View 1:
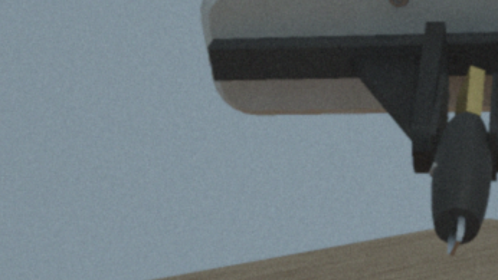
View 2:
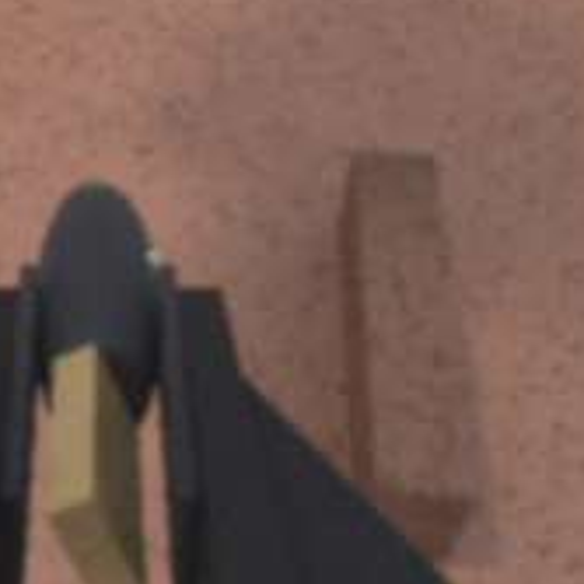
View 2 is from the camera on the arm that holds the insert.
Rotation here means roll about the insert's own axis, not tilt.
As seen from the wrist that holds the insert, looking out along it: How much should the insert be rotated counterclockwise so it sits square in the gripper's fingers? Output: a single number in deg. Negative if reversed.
-24

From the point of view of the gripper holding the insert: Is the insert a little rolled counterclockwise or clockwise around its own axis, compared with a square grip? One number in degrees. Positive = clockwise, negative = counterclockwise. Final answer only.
-24

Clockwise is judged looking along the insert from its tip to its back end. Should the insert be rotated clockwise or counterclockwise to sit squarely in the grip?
Counterclockwise

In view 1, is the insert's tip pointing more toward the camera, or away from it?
Toward

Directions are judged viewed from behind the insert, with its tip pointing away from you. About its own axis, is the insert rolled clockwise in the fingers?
No
